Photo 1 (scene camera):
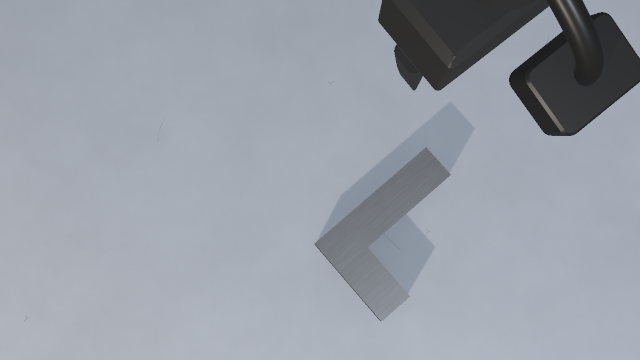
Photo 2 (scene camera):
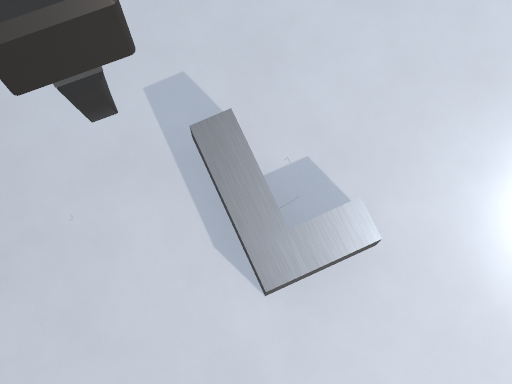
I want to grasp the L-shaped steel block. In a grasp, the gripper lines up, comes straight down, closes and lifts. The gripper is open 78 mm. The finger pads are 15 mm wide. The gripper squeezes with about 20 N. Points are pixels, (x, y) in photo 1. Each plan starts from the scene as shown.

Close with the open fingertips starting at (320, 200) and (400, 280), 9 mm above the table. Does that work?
No.

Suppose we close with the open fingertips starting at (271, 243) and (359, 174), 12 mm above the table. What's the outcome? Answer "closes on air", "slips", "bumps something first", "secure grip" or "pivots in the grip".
closes on air

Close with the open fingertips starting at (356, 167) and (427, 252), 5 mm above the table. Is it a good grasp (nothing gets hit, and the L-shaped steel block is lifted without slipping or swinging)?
Yes.

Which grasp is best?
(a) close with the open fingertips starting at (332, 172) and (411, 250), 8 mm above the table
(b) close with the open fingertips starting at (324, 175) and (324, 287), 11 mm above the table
(a)
